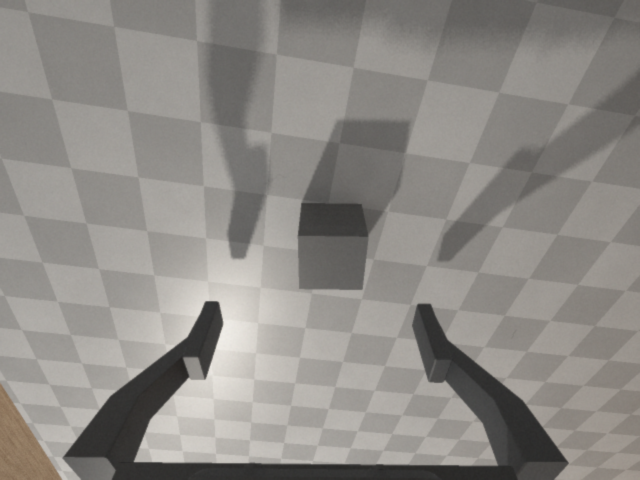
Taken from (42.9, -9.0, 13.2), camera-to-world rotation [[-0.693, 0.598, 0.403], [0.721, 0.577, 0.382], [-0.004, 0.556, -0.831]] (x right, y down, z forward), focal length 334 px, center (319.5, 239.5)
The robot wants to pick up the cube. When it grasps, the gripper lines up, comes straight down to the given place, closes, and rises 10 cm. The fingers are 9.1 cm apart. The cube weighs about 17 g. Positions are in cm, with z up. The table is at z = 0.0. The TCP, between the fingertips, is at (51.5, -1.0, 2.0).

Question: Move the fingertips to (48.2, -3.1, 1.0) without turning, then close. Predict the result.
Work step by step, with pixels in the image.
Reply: Open fingertips: (231, 233) and (440, 235)
Their height above the table: 1.0 cm
Way in: clear.
The fingers overlap it by 1.7 cm from their tips.
Width at the pads: 2.6 cm
Once gripped, the pads press on it head-on.
Weight: about 17 g
Center of mass: (331, 245), 0.3 cm horizontally from the middle of where it's gripped
The pads can hold that.
Answer: It's held firmly, and lifts cleanly.
